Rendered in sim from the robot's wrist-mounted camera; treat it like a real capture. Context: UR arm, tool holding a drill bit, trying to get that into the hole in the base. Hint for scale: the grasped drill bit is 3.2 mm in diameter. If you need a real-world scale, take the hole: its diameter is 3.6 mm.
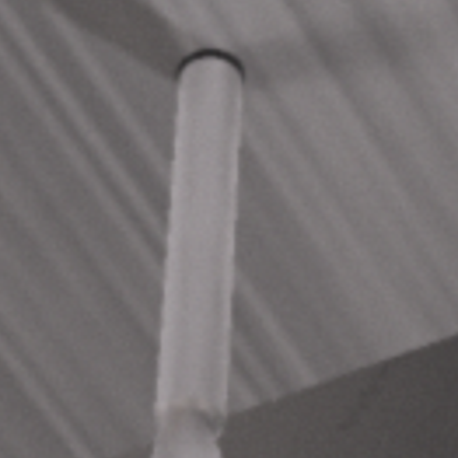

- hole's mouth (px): (210, 74)
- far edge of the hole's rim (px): (211, 100)
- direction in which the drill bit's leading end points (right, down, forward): [0.05, -0.54, 0.84]

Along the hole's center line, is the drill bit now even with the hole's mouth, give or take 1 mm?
yes
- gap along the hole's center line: 0.2 mm
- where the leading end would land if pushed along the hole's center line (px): (210, 74)

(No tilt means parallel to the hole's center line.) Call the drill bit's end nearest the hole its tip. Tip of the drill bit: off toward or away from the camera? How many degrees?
Away, 2°

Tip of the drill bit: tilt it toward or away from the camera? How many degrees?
Toward, 2°
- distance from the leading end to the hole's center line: 0.0 mm
